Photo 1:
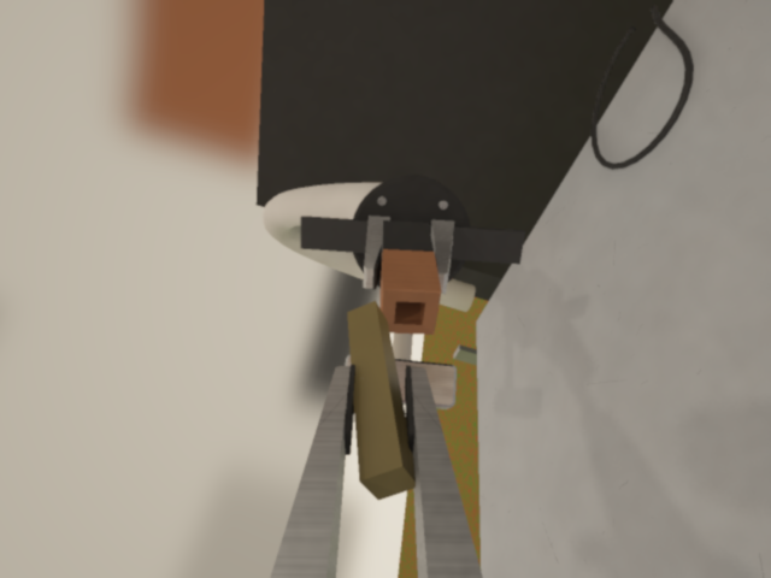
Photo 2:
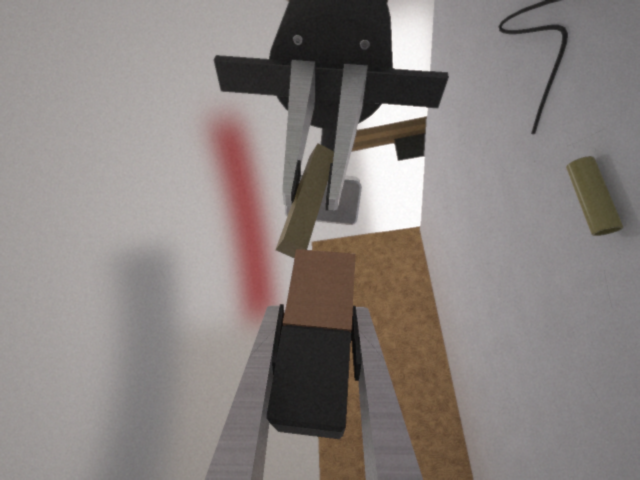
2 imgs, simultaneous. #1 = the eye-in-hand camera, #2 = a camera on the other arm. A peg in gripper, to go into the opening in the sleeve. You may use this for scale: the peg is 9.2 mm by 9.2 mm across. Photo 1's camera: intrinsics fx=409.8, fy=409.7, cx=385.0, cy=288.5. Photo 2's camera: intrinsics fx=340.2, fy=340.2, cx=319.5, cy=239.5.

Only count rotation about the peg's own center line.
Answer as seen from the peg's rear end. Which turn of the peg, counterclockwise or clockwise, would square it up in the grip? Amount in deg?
Clockwise, 24 degrees
